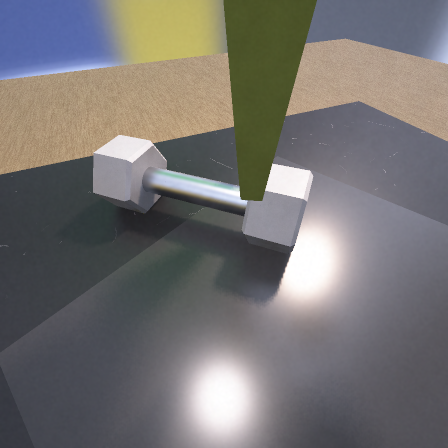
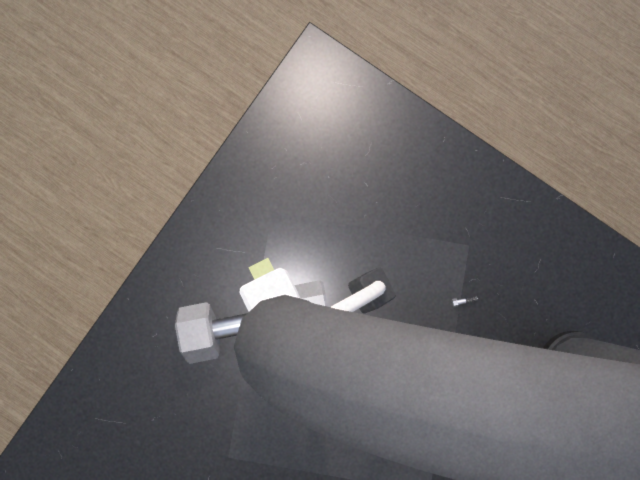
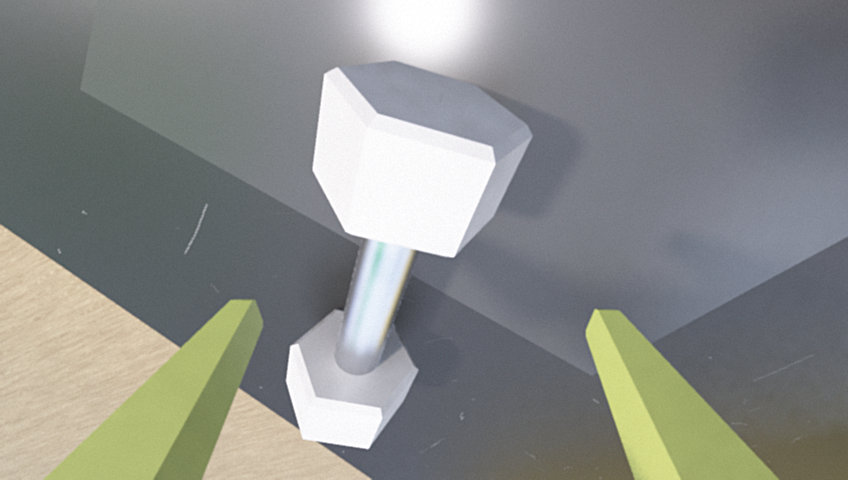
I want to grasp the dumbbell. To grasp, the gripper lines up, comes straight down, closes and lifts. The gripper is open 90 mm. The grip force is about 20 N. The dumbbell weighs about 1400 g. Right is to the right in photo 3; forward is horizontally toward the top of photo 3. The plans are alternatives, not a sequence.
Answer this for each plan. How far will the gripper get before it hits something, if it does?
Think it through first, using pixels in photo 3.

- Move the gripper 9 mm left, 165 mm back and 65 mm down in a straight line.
Path of the gripper's tip: (424, 315) to (412, 405)
Height above the table: 82 mm to 17 mm
After 89 mm, a finger hits the dumbbell at (311, 385).
Answer: About 89 mm

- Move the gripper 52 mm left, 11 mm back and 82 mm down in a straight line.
Path of the gripper's tip: (424, 315) to (313, 192)
Height above the table: 82 mm to 0 mm
After 51 mm, a finger hits the dumbbell at (477, 230).
Answer: About 51 mm

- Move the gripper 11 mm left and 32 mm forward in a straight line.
Path of the gripper's tip: (424, 315) to (373, 216)
Height above the table: 82 mm to 82 mm
Nothing is in the way.
Answer: All the way
